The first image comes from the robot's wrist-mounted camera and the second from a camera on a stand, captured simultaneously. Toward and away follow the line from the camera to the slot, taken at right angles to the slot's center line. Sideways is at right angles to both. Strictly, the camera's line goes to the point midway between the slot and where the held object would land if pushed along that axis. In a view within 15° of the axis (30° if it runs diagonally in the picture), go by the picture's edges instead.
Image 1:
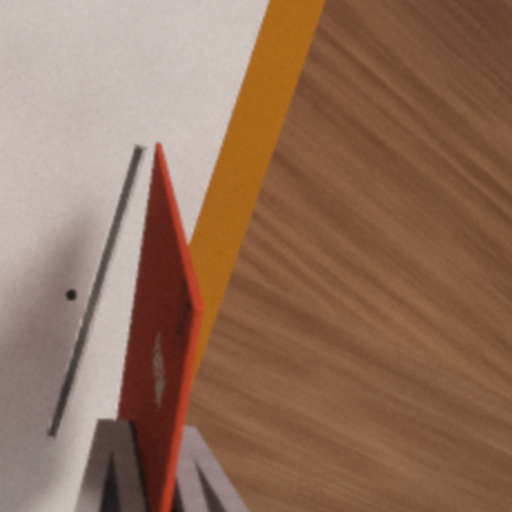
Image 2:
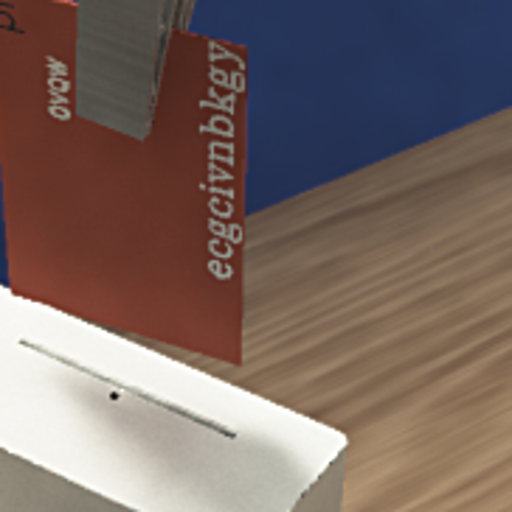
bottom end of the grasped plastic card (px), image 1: [135, 305]
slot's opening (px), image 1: [93, 300]
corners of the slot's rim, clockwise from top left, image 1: [133, 152], [142, 154], [57, 434], [49, 433]
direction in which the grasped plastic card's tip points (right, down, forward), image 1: [0.06, -0.38, 0.92]
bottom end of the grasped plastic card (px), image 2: [123, 329]
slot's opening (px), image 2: [125, 386]
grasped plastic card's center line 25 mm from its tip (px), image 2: [121, 245]
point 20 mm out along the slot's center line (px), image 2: [125, 313]
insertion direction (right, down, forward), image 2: [0.01, 0.84, 0.54]
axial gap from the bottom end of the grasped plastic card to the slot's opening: 10.7 mm
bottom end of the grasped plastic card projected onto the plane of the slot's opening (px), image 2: [123, 367]
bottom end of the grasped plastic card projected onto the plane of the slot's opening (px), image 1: [126, 287]

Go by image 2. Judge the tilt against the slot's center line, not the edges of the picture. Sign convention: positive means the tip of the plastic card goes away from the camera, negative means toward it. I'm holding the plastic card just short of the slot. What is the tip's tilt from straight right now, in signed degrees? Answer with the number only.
7

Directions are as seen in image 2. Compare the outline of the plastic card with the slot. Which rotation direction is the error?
Counterclockwise

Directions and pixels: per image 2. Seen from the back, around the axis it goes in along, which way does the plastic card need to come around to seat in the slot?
Clockwise

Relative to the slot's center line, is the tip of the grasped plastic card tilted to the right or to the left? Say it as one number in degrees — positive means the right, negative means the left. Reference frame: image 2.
1

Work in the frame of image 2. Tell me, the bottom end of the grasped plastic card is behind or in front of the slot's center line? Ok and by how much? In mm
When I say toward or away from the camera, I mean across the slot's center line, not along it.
6.2 mm behind
